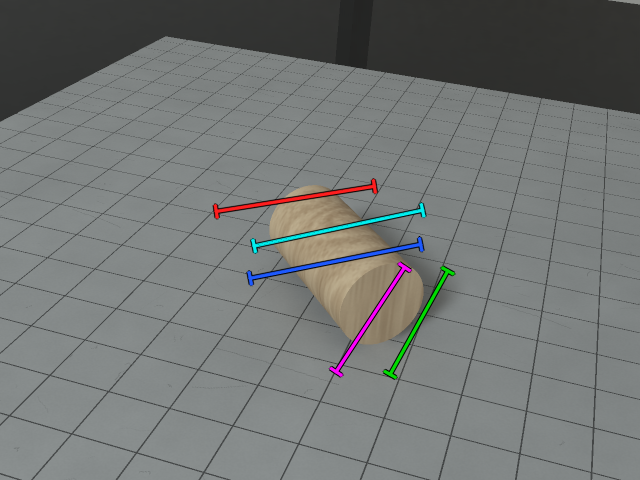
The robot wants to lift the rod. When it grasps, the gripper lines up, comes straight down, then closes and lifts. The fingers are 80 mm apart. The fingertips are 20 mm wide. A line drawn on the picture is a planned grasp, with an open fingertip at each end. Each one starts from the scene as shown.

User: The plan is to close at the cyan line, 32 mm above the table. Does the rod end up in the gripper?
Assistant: No

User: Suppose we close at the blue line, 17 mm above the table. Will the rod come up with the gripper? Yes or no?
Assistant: Yes
